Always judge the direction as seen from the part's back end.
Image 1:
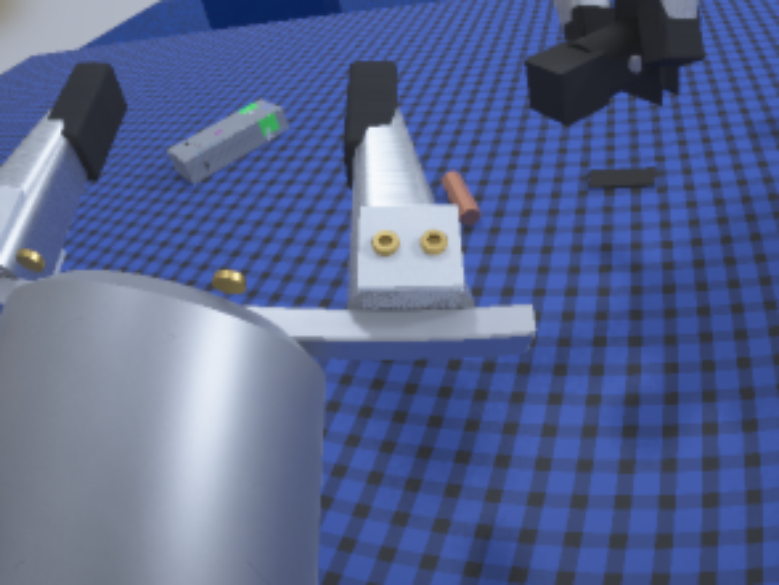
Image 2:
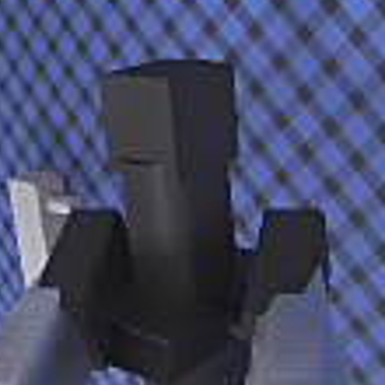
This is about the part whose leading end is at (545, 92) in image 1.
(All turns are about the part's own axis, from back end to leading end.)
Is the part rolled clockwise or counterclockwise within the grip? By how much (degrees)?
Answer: counterclockwise, 25.7°

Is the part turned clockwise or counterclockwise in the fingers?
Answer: counterclockwise
